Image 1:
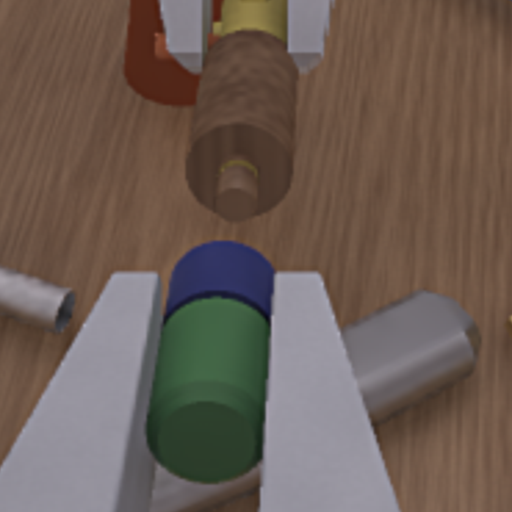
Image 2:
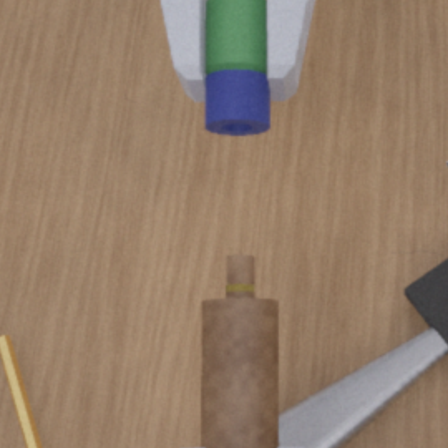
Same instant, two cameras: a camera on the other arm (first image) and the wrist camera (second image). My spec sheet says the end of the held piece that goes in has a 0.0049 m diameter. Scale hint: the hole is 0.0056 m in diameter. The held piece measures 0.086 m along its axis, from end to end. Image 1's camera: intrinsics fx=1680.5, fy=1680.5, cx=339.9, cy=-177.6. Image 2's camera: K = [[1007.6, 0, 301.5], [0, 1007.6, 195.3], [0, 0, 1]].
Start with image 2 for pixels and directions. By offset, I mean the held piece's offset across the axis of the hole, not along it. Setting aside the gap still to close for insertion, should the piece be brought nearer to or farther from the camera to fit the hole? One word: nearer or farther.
nearer
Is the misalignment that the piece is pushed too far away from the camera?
Yes
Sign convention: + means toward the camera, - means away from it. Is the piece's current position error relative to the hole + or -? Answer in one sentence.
The error is -.
